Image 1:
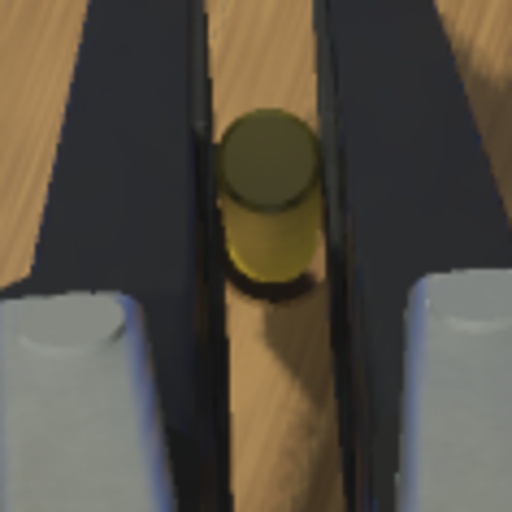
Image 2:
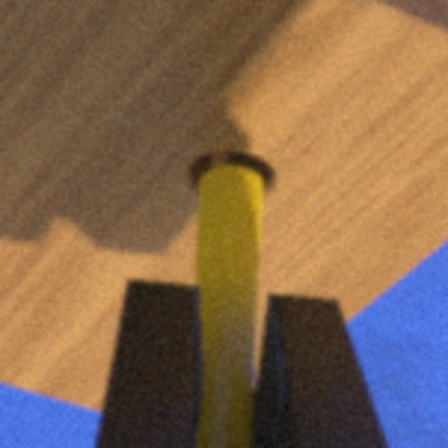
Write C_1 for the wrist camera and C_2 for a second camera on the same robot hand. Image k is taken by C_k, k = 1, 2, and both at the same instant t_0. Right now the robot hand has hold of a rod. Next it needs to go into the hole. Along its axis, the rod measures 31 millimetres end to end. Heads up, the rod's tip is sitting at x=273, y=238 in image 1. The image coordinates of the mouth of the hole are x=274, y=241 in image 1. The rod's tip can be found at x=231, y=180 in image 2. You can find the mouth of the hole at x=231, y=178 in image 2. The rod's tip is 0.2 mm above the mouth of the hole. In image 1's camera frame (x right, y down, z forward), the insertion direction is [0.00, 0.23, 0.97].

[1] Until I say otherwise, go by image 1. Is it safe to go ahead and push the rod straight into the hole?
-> Yes. It's lined up and straight, so push it straight in.
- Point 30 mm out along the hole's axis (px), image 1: x=270, y=167
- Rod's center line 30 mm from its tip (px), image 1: x=268, y=163
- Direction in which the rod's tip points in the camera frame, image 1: [0.00, 0.23, 0.97]
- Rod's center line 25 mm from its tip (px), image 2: x=218, y=414
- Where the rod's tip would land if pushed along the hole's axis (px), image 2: x=231, y=179
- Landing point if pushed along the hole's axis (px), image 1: x=273, y=238
